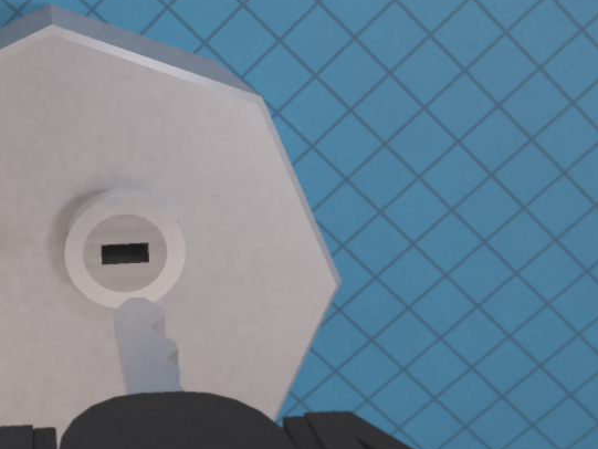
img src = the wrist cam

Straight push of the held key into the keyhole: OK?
Yes. It's lined up and straight, so slide it straight in.
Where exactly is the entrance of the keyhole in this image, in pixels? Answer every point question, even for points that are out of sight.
(125, 253)
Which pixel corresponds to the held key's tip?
(136, 306)
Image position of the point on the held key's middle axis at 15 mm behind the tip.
(154, 379)
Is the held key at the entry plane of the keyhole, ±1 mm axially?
No
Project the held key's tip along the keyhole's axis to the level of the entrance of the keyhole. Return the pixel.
(124, 254)
